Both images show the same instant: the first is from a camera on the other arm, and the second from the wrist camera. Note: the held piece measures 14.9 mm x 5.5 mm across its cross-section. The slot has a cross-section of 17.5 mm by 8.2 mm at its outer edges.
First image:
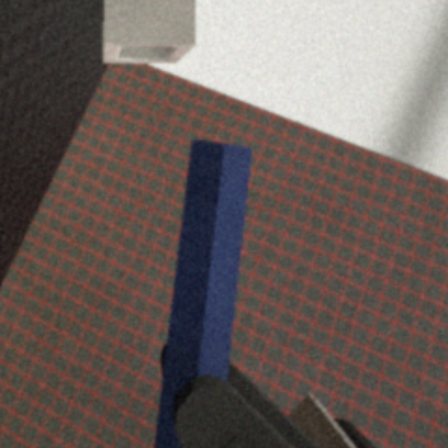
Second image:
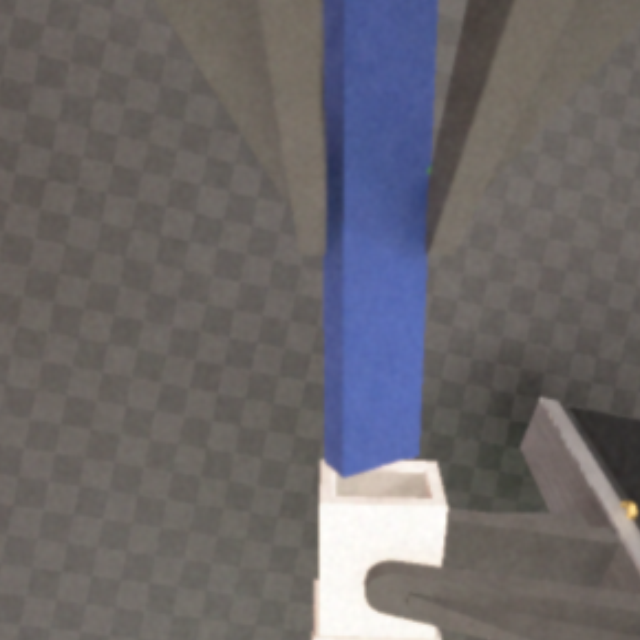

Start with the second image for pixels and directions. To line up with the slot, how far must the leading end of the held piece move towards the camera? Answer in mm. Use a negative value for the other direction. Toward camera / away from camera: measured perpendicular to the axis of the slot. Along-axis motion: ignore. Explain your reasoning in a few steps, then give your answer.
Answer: The second image: leading end at (372, 461), slot at (380, 482)
The first image: leading end at (223, 143), slot at (144, 54)
Let g be the gap along the axis, d the offset away from the second image's camera, and s the offset to the right in the second image
s ≈ -1.6 mm
In the second image it looks 3.1 mm out along the axis: 0.8 g + 0.6 d = 3.1
In the first image it looks 13.7 mm across the axis (right is positive): -0.99 d + 0.15 s = 13.7
Solving: g = 14.4 mm, d = -14.1 mm
So: -14.1

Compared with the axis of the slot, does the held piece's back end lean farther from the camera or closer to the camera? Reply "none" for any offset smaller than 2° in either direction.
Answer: farther

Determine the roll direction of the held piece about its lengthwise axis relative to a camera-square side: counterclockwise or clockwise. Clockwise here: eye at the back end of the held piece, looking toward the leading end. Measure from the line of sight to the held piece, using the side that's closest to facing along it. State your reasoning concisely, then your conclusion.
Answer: Across its leading end, its midline runs from (336, 472) to (406, 451)
Square to the camera, that would run from (330, 460) to (414, 463)
So it's rolled about 35° counterclockwise
So: counterclockwise

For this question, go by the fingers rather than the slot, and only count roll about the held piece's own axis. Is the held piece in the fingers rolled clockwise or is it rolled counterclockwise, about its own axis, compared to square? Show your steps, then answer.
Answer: Across its leading end, its midline runs from (336, 472) to (406, 451)
Square in the fingers, that would run from (329, 461) to (414, 462)
So it's rolled about 31° counterclockwise
So: counterclockwise

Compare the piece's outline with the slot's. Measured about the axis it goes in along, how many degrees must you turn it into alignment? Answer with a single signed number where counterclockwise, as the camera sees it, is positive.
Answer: -31 degrees

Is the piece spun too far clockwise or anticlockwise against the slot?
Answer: anticlockwise

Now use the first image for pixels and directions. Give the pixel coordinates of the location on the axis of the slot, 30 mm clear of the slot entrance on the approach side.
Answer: (141, 237)

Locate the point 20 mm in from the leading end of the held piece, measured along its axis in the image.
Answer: (209, 263)

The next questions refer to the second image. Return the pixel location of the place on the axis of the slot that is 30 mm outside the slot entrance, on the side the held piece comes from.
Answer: (387, 340)

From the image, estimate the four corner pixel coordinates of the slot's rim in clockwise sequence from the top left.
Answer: (335, 468), (423, 470), (429, 496), (335, 494)

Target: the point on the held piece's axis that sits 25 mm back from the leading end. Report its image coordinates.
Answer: (375, 315)

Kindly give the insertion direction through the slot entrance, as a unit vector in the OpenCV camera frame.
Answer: [0.01, 0.91, 0.40]

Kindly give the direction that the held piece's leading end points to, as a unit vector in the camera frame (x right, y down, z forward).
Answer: [0.01, 0.96, 0.29]

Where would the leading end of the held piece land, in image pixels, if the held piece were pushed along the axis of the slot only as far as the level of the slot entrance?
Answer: (369, 531)

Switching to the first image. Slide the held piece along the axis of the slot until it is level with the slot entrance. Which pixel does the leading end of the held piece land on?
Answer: (223, 58)
